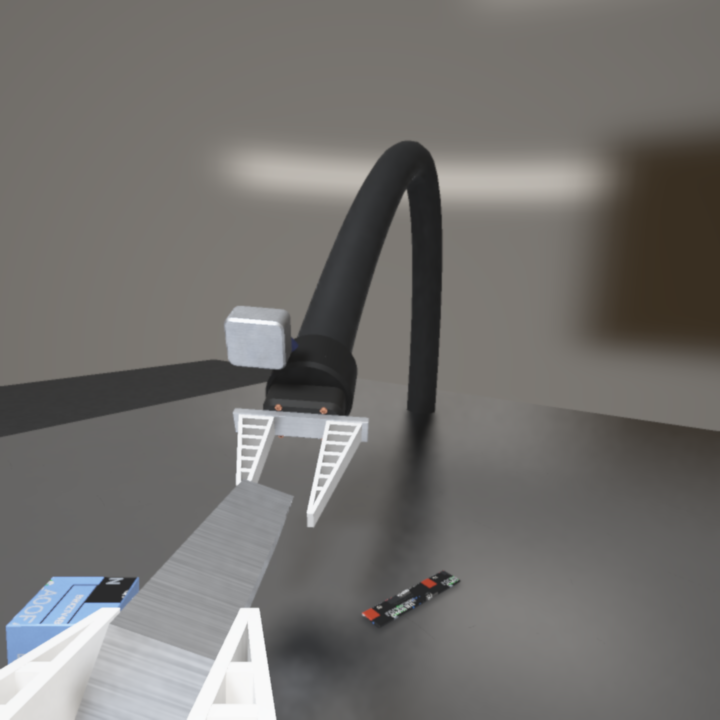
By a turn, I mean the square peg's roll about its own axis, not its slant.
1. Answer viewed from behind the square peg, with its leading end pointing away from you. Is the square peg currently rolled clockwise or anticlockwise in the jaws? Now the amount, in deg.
19 deg clockwise

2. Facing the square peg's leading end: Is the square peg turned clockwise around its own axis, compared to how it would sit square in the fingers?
no

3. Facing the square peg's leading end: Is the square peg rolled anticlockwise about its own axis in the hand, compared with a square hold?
yes
